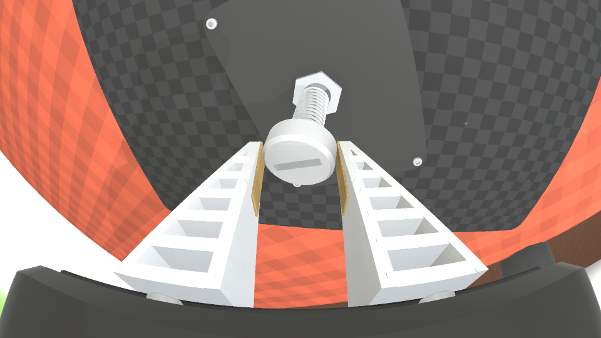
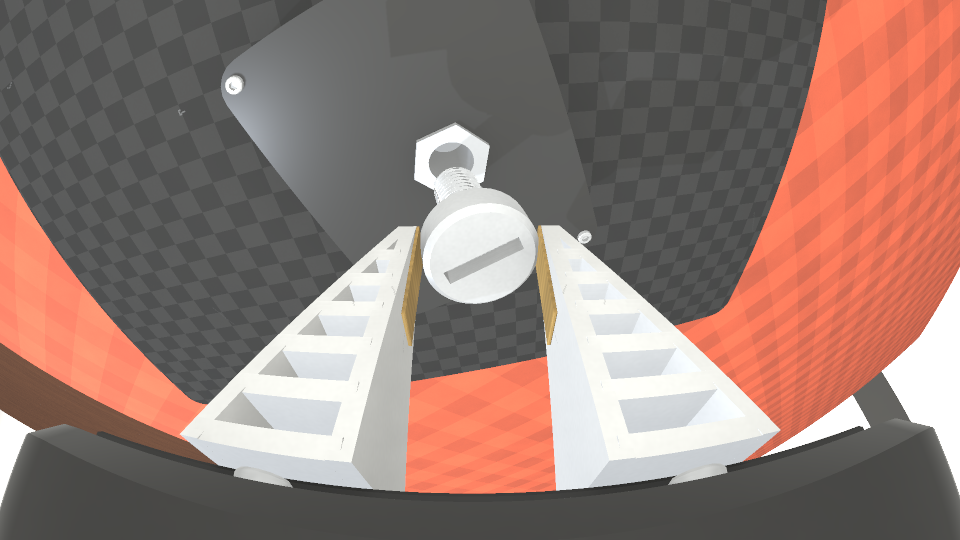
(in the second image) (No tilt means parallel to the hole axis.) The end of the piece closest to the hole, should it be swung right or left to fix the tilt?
It should be swung right.

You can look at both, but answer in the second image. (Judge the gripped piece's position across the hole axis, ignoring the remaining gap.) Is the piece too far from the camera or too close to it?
Too far from the camera, by 3 mm.

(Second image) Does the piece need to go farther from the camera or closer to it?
Closer to the camera, by 3 mm.

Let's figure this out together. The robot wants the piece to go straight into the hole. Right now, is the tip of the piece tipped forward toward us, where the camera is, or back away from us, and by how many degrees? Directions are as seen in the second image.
Back away from us, 8 degrees.
